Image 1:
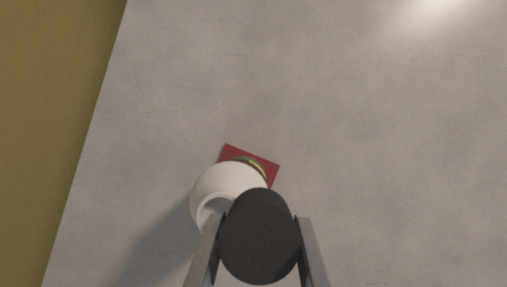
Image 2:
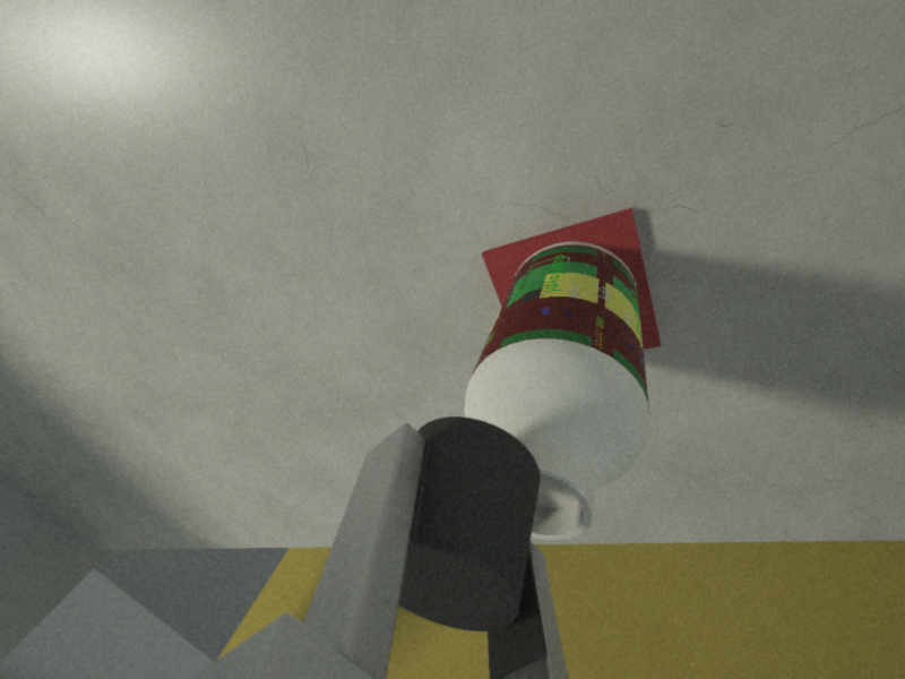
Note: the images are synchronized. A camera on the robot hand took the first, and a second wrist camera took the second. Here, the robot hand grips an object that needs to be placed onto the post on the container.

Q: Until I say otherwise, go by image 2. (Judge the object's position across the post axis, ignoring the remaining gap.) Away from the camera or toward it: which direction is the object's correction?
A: Away from the camera.

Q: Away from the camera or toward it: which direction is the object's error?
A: Toward the camera.

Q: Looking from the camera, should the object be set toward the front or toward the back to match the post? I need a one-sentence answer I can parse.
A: It should be set toward the back.

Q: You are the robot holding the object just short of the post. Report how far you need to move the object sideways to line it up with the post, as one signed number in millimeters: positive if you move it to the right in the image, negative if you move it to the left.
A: +18.2 mm

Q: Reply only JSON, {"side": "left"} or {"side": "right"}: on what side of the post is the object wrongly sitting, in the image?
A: {"side": "left"}

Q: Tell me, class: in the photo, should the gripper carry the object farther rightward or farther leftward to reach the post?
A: It should carry it farther rightward.
